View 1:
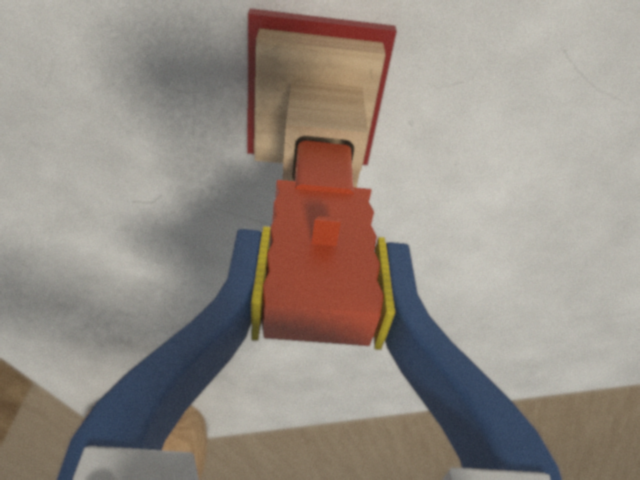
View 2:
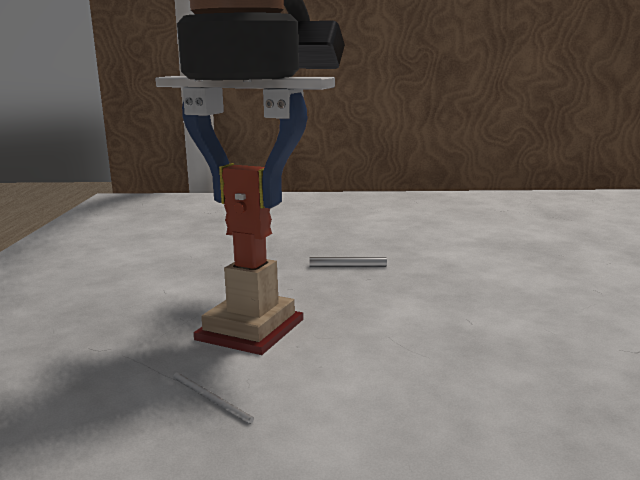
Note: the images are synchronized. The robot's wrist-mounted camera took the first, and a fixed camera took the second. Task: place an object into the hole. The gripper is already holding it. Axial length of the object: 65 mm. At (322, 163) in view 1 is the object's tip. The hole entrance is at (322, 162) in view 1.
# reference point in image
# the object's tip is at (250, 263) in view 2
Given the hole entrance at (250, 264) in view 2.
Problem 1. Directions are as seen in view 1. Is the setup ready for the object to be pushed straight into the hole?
Yes. It's lined up and straight, so guide it straight in.
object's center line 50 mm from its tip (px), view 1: (320, 276)
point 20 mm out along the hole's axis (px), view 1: (322, 200)
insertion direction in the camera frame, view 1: [0.02, -0.69, 0.73]
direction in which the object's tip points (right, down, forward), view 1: [0.02, -0.69, 0.73]
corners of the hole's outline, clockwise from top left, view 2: (230, 266), (246, 257), (270, 261), (255, 270)
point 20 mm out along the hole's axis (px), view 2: (249, 235)
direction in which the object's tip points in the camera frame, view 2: [0.02, 0.95, 0.30]
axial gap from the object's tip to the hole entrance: 0.5 mm
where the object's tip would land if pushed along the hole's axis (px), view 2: (250, 264)
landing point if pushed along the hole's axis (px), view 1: (322, 162)
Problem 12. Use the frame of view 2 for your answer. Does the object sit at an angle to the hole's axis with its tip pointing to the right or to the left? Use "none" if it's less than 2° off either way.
none
